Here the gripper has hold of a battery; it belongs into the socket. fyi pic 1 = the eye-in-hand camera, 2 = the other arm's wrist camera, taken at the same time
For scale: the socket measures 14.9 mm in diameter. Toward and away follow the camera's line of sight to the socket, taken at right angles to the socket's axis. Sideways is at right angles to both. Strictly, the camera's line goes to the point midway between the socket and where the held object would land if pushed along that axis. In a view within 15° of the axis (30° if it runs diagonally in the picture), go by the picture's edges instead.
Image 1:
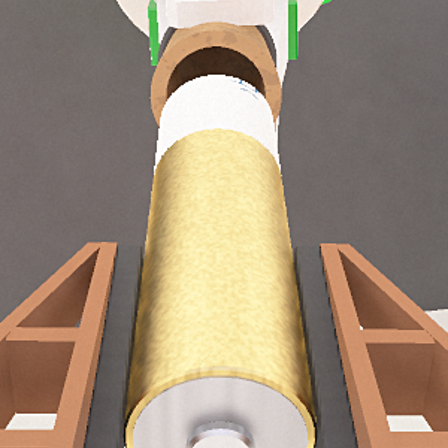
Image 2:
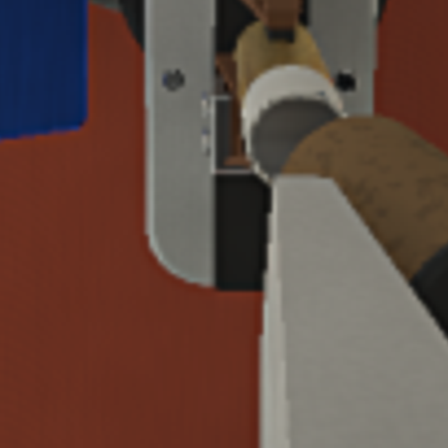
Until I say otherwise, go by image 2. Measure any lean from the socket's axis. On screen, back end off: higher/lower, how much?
Higher, 10°
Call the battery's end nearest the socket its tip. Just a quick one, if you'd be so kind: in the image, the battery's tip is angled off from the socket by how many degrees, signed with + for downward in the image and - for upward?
+10°
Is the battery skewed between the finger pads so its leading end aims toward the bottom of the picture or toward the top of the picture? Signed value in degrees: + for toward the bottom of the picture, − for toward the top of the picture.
0
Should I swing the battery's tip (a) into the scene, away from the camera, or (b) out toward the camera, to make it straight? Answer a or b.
a
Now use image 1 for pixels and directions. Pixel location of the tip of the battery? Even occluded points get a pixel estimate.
(216, 125)
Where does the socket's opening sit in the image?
(215, 95)
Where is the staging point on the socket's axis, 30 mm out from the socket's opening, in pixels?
(213, 145)
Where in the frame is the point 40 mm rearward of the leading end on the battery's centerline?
(219, 346)
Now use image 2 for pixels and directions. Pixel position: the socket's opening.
(356, 194)
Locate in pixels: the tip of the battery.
(299, 142)
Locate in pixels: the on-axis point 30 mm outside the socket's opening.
(274, 117)
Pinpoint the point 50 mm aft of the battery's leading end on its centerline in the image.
(275, 55)
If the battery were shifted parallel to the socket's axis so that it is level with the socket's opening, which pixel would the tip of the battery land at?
(356, 196)
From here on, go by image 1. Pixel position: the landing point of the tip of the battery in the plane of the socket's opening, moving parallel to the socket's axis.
(217, 96)
